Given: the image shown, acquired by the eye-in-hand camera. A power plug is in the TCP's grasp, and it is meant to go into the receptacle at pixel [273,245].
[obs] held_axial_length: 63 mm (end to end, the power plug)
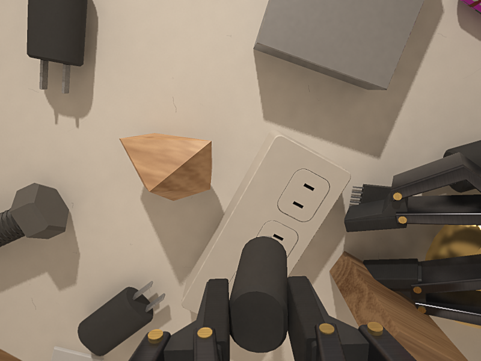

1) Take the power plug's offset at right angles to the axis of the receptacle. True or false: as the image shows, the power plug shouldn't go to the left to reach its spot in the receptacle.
True

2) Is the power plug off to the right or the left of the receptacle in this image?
The left

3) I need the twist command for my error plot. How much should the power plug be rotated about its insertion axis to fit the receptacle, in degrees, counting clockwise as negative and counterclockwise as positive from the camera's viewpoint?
-30°

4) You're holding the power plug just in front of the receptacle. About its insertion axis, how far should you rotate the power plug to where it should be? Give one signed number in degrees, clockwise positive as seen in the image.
+30°

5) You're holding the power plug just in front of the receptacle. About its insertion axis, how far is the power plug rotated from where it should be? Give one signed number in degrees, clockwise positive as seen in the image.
-30°

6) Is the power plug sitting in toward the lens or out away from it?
in

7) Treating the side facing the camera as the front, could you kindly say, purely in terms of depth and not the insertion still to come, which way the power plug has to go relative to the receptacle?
Toward the back

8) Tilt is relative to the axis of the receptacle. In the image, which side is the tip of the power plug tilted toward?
Right

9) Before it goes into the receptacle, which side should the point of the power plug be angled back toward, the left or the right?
It should be angled back toward the left.

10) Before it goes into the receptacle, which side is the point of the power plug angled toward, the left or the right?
It's angled toward the right.
